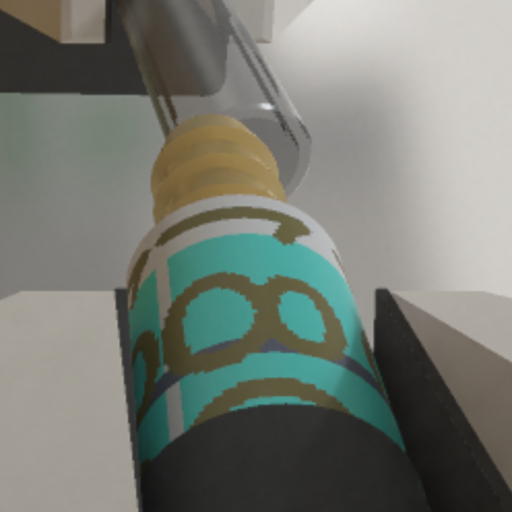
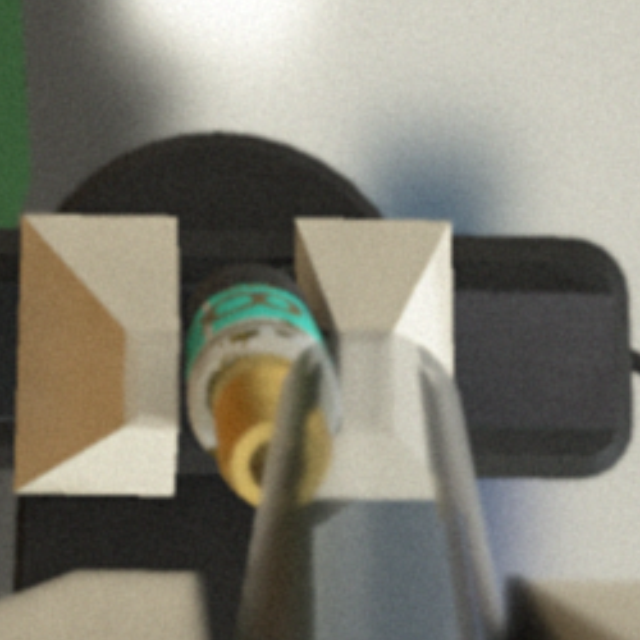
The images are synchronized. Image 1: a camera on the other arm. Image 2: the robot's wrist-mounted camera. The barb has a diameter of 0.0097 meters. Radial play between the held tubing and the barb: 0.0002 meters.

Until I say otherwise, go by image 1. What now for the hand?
Tilt the held tubing's tail end 8 degrees right and 5 degrees away from the camera, pivoting on its leading end. Move the held tubing 3.0 mm left and 9.8 mm toward the camera. Then push it straight on.
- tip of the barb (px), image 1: (209, 155)
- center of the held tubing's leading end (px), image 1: (247, 163)
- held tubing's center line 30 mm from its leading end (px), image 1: (176, 12)
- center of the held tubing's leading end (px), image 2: (368, 413)
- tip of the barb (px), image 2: (278, 466)
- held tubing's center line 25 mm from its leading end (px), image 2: (369, 603)
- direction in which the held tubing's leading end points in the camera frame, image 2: [0.16, -0.15, 0.97]
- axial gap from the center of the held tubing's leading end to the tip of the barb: 12.3 mm
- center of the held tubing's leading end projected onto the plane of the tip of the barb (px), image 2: (344, 360)
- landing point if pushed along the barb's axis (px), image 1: (267, 248)
